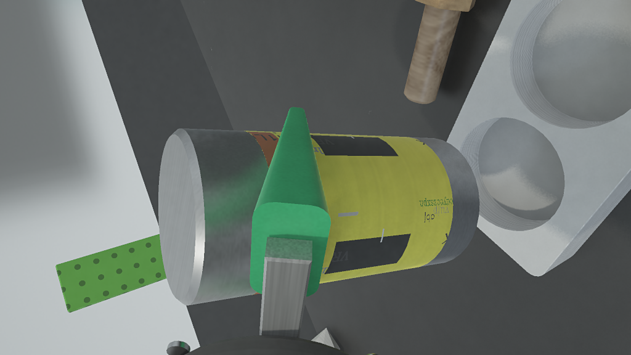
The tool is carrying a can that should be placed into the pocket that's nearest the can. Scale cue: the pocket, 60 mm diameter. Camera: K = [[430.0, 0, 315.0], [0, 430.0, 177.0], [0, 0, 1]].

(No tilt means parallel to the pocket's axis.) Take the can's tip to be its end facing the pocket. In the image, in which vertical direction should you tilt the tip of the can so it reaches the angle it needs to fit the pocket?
Up

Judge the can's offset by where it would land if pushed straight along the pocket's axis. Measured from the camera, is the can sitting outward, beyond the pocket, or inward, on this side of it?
Outward

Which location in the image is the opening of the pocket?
(505, 175)

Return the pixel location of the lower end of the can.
(430, 200)

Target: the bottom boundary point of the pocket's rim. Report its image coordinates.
(530, 229)

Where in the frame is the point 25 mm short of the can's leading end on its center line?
(389, 202)

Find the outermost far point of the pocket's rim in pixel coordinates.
(462, 191)

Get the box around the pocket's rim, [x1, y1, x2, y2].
[457, 117, 564, 230]

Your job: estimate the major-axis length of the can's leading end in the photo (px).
116

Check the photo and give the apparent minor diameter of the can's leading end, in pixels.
85

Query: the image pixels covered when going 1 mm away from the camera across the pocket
1.7

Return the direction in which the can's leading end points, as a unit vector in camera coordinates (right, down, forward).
[0.86, -0.02, 0.51]

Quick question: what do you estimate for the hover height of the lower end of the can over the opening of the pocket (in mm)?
50.4

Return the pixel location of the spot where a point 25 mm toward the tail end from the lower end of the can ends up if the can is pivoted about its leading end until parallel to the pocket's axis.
(391, 215)

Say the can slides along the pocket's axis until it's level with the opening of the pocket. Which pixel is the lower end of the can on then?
(496, 175)

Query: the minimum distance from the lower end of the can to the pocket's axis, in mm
4.8
